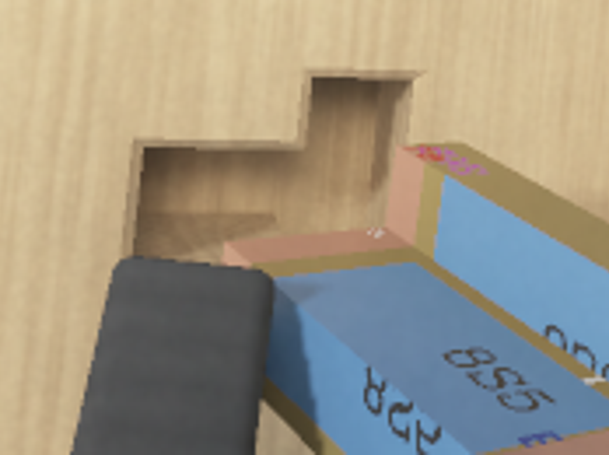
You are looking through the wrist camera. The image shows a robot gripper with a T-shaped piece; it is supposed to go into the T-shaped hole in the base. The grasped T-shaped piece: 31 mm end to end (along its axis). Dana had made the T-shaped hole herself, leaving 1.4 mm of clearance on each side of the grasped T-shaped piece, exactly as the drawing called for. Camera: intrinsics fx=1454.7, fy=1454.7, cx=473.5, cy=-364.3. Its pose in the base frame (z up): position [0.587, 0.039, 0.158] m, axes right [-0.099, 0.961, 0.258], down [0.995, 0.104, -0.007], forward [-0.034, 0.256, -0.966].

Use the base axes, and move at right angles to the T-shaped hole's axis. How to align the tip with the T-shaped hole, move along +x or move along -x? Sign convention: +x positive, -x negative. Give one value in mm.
0.2

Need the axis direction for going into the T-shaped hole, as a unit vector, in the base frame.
[0.00, 0.00, -1.00]

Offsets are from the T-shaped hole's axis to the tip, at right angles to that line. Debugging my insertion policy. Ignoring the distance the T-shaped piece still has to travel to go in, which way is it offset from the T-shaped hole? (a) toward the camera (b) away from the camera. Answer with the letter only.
b

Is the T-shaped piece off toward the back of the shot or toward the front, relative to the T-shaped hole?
Toward the back

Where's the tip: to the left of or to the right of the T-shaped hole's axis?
Right

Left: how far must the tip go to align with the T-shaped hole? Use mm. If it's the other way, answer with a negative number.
2.8

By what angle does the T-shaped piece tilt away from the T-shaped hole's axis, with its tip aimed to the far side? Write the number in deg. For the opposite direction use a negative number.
-8

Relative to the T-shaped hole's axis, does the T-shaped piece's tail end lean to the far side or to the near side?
Far side

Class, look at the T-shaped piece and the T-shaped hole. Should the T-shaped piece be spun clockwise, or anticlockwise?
anticlockwise

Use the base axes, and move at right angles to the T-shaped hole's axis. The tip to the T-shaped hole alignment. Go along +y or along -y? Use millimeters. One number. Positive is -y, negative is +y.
3.0

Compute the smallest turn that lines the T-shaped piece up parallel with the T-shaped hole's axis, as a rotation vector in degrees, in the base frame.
[19, 0, 0]
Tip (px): (337, 280)
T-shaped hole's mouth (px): (273, 213)
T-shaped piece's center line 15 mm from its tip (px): (448, 368)
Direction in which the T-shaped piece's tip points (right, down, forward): [-0.56, -0.02, 0.83]
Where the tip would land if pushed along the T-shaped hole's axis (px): (309, 210)
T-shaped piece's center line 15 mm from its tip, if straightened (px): (376, 378)
